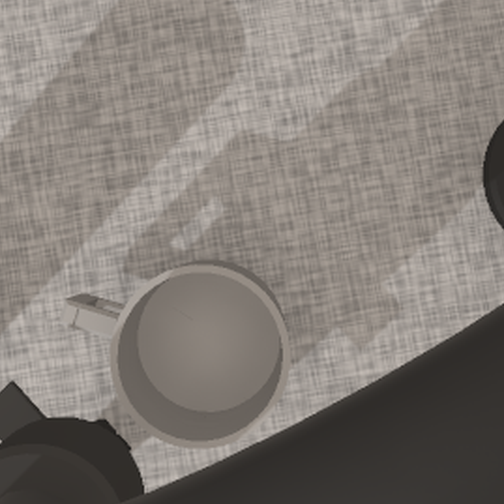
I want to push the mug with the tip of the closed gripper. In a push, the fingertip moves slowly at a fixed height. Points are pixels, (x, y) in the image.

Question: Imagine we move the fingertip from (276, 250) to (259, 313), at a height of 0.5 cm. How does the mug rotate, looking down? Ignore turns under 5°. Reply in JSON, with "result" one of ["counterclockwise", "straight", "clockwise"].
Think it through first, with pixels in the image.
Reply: In the image, it goes mostly down.
The center of mass is at (194, 341). Projected to the push's height, it's at (198, 335).
The push's line passes right of the center of mass.
Pushing down, right of the center of mass, turns it clockwise.
Answer: {"result": "clockwise"}
